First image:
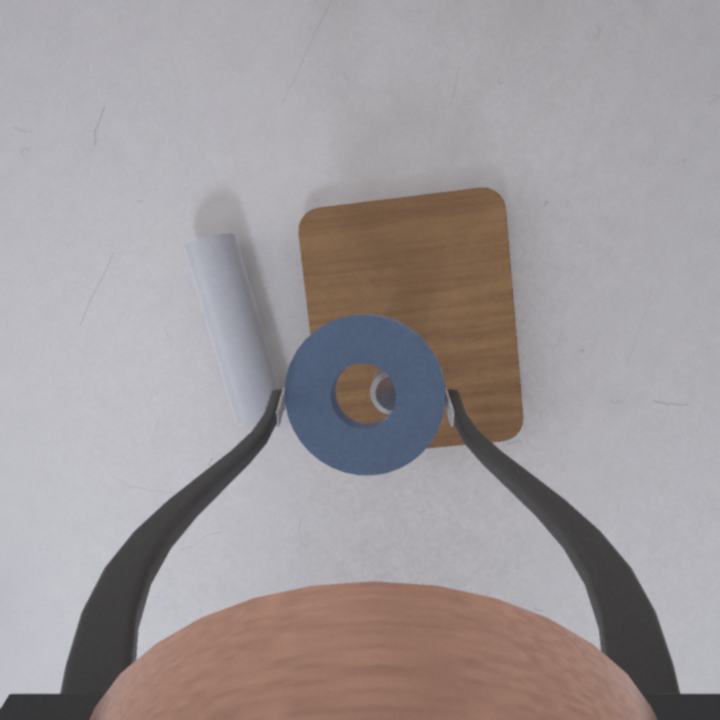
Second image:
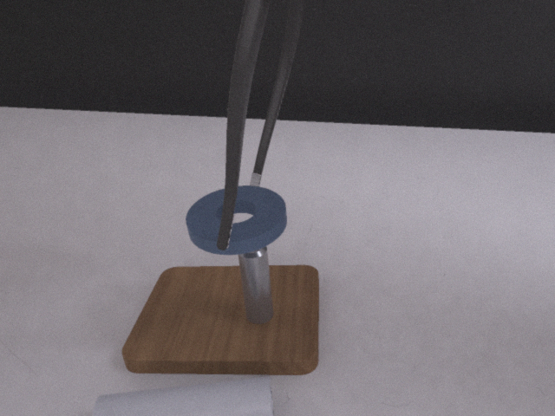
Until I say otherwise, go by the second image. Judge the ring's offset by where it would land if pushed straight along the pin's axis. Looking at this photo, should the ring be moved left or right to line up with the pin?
It should be moved right.

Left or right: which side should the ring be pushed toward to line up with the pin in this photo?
right

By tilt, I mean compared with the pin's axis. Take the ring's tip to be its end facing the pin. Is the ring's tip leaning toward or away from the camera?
It's leaning away from the camera.

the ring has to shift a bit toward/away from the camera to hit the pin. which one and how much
away, 7 mm

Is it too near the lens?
Yes

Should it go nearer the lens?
No

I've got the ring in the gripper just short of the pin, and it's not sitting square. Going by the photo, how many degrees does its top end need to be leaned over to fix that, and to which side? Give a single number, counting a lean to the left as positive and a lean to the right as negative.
-2°
